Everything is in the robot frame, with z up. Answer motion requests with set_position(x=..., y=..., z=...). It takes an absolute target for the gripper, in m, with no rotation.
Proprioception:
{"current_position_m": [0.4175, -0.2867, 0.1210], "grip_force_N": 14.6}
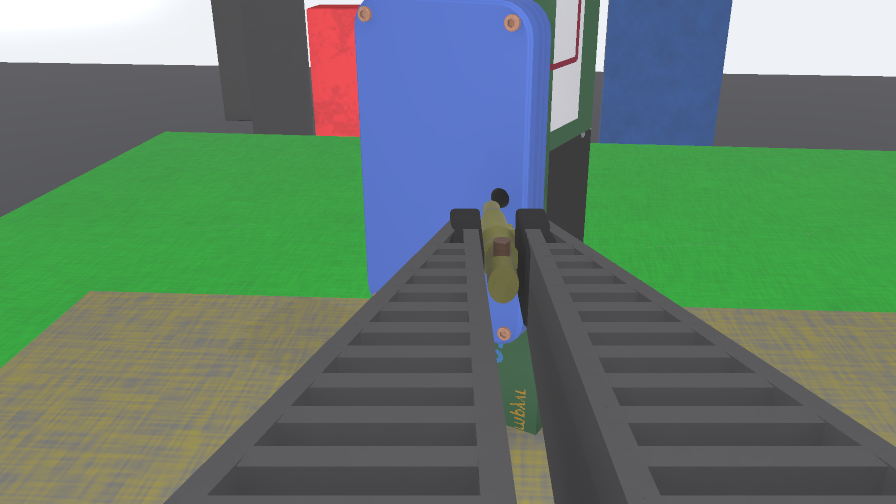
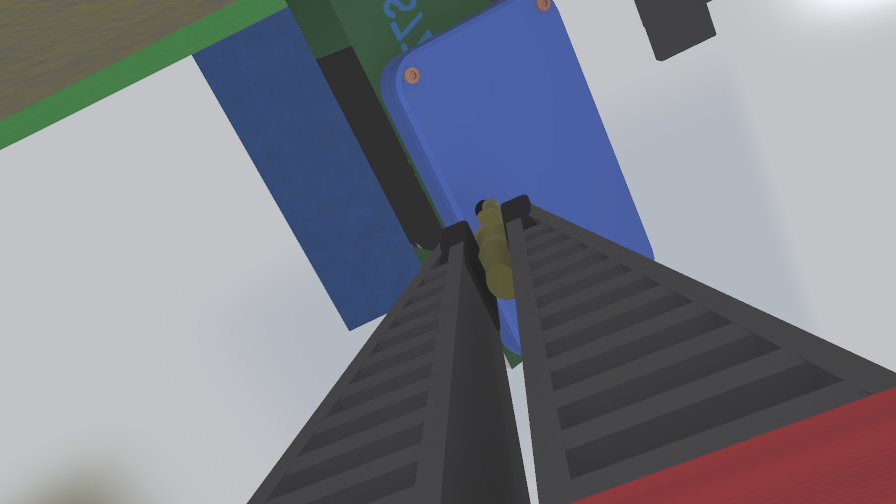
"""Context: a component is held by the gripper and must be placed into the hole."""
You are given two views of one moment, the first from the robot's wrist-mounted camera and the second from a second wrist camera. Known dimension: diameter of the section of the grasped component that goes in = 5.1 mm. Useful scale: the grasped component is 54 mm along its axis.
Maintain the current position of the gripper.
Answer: set_position(x=0.4175, y=-0.2867, z=0.1210)
